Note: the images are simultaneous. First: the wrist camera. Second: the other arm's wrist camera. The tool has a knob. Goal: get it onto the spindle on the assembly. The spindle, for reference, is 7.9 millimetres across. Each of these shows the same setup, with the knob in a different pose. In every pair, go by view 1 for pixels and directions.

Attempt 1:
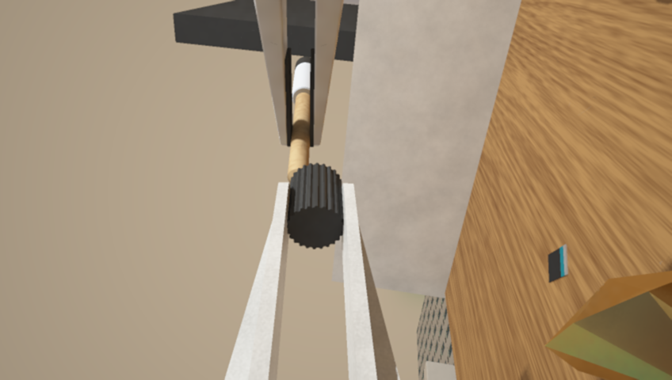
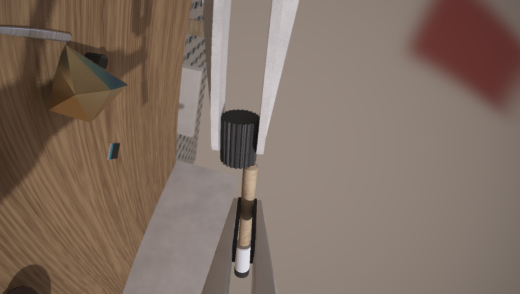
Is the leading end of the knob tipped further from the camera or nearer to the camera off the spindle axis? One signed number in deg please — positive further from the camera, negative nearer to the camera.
0

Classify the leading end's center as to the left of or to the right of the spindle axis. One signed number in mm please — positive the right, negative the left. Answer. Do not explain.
+6.8
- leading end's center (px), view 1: (316, 184)
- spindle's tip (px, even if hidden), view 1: (297, 180)
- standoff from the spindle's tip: 2.6 mm

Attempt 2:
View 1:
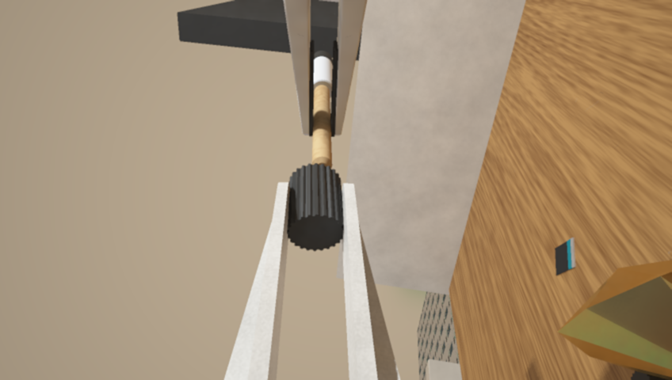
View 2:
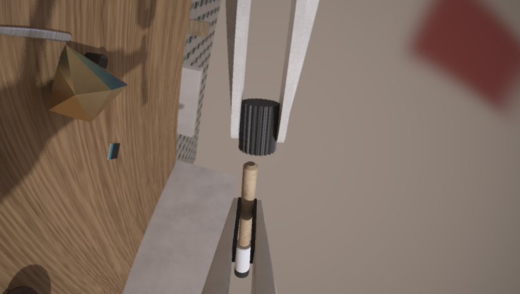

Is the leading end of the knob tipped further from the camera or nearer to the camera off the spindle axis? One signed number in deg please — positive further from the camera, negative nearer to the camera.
-8

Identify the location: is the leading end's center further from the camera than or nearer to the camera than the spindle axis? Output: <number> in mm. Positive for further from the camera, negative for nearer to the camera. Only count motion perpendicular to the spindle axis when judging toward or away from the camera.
0.0

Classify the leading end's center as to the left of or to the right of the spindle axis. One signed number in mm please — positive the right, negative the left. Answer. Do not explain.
-2.6
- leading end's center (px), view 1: (315, 182)
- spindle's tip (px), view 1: (322, 167)
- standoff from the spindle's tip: 9.7 mm

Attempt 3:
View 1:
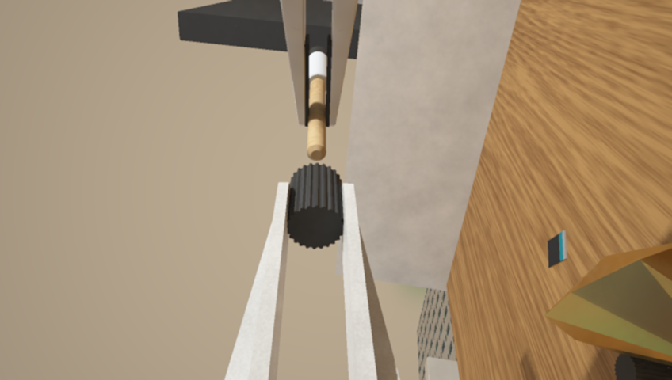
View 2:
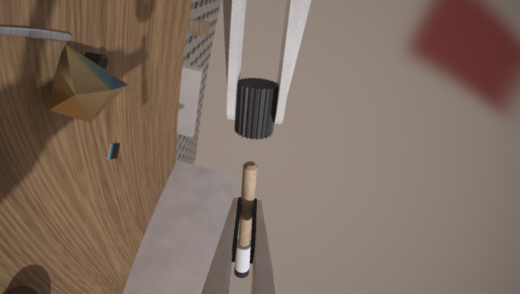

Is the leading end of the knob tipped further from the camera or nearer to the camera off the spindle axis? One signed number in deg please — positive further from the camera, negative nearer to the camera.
0

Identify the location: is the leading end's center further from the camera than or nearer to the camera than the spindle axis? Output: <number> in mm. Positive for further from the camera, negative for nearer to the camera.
0.0

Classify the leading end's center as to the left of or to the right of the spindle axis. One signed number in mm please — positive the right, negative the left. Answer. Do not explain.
0.0
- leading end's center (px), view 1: (316, 184)
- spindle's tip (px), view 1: (316, 155)
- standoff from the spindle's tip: 19.8 mm

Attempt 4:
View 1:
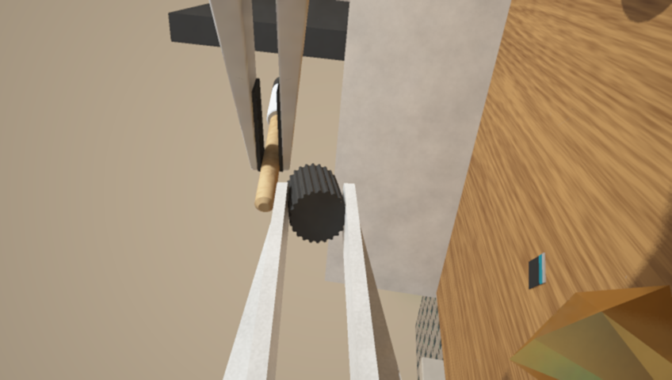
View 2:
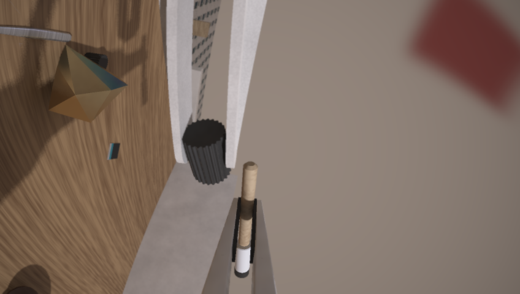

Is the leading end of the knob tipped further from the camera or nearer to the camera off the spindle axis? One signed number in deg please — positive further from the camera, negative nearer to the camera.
+14

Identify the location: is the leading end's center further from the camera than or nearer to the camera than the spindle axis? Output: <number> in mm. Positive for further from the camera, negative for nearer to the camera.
-14.0

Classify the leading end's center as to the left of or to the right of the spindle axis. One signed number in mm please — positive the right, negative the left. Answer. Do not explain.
+17.1
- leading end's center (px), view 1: (312, 187)
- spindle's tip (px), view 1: (264, 207)
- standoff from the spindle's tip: 2.6 mm

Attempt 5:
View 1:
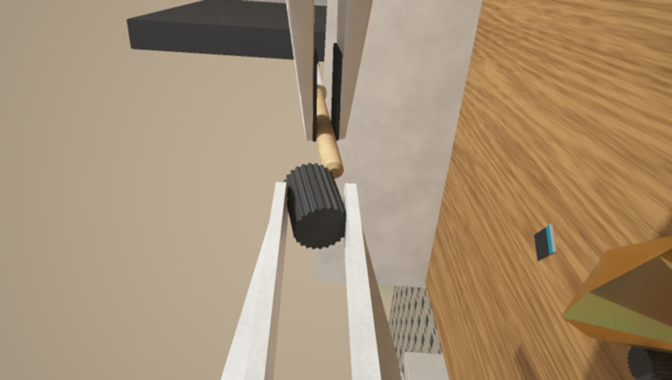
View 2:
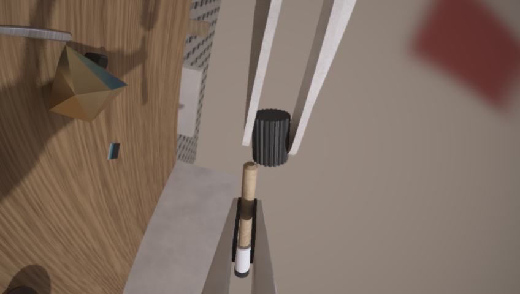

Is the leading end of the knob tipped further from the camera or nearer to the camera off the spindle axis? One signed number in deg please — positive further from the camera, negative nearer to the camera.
-4

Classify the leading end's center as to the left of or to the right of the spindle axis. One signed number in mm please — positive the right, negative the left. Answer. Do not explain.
-10.0
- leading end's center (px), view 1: (308, 183)
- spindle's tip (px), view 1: (334, 173)
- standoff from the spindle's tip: 4.1 mm
